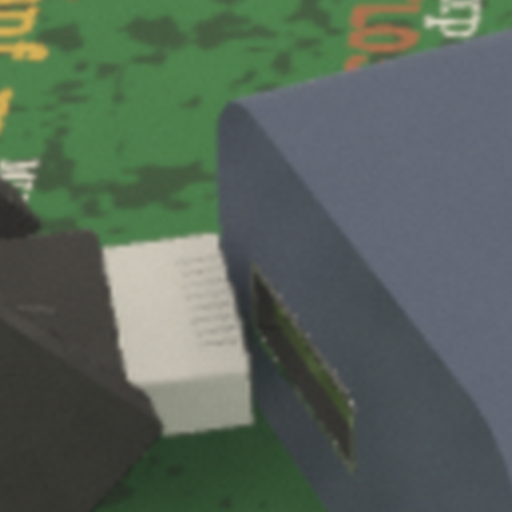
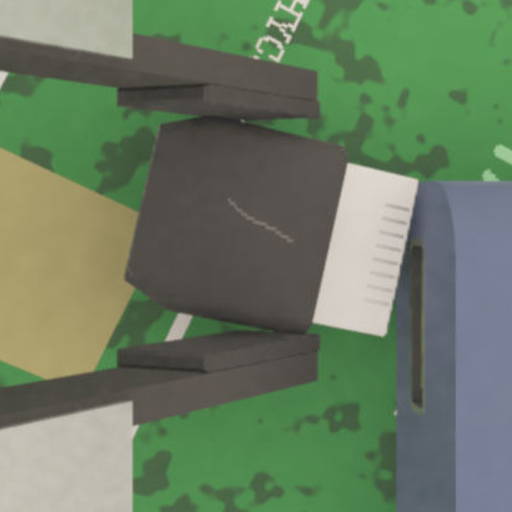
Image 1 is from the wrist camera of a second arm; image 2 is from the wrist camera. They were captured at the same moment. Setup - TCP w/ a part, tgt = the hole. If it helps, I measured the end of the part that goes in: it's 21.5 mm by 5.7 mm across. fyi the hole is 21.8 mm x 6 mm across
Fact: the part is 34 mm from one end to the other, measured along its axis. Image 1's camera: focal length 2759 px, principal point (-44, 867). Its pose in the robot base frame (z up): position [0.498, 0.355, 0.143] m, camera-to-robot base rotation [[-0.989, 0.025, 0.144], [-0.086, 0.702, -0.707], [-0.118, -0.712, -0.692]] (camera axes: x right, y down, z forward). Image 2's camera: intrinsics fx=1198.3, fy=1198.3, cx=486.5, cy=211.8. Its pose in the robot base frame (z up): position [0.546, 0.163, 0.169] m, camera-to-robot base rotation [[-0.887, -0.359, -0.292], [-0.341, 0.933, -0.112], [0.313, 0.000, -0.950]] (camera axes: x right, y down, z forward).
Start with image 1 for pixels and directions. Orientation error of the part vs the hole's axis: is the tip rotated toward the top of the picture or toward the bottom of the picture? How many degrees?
7° down

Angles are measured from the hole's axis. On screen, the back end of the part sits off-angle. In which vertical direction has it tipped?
Up

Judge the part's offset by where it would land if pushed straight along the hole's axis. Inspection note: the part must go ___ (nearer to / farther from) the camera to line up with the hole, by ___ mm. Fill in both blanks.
Nearer to, 8.1 mm

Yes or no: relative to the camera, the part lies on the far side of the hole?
Yes

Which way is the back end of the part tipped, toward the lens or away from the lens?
Away from the lens
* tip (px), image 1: (235, 325)
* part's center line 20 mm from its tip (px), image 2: (252, 225)
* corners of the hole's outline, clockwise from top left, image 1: (253, 268), (351, 404), (352, 466), (256, 329)
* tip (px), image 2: (398, 257)
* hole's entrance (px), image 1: (301, 365)
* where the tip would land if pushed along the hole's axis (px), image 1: (262, 318)
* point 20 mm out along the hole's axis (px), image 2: (269, 330)
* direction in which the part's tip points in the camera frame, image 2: [0.93, 0.22, 0.30]

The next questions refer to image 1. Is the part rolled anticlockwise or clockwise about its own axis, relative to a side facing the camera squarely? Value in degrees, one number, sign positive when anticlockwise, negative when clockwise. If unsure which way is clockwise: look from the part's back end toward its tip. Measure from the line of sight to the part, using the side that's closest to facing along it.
-34
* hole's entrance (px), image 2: (417, 325)
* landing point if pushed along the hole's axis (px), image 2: (415, 257)
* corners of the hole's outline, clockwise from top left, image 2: (411, 244), (423, 245), (423, 409), (411, 402)
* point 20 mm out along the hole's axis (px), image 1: (71, 427)

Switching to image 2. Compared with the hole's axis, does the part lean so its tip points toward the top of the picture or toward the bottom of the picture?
down

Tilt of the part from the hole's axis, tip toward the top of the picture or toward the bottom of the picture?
down

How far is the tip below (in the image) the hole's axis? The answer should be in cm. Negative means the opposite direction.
-0.93

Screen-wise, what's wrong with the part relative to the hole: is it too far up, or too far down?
It's too far up on the screen.
